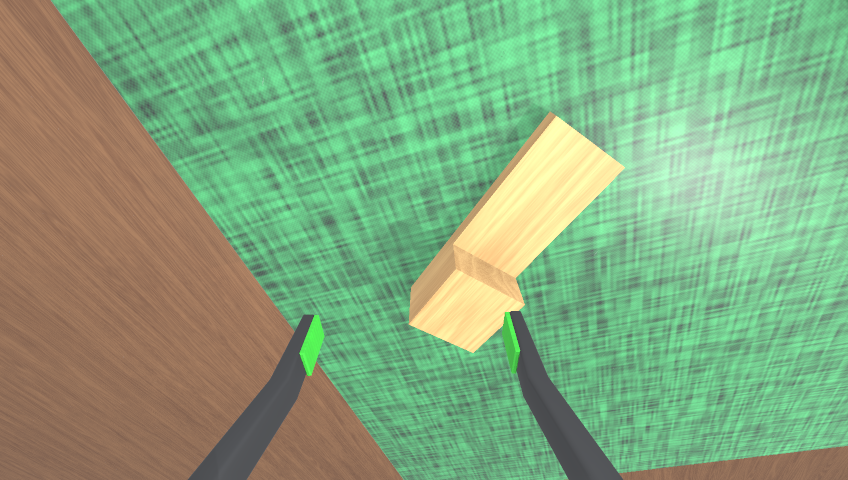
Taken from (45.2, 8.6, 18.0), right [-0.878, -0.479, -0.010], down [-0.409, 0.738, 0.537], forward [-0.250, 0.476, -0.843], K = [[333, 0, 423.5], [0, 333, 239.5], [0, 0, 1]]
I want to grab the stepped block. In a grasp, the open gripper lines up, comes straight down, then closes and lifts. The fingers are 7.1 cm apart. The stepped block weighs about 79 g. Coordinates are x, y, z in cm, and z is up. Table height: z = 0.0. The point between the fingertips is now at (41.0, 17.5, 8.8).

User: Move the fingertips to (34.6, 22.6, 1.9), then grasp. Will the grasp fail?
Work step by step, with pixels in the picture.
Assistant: Open fingertips: (412, 327) and (515, 325)
Their height above the table: 1.9 cm
Way in: clear.
The fingers overlap it by 1.6 cm from their tips.
They meet a corner or a slope.
That's too steep for friction to hold.
Answer: Yes.

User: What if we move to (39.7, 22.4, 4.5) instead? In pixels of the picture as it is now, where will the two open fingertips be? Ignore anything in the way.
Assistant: (334, 329) and (456, 327)

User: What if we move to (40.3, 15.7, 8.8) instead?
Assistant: (354, 301) and (545, 298)

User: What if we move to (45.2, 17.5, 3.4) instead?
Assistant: (271, 214) and (413, 211)

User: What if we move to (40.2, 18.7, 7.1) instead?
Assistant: (339, 319) and (494, 316)

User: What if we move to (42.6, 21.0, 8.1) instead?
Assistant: (264, 350) and (422, 348)

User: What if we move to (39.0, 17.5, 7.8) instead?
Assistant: (371, 322) and (536, 320)

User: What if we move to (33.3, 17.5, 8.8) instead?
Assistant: (485, 384) and (644, 382)

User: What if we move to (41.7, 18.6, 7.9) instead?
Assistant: (302, 320) and (470, 317)
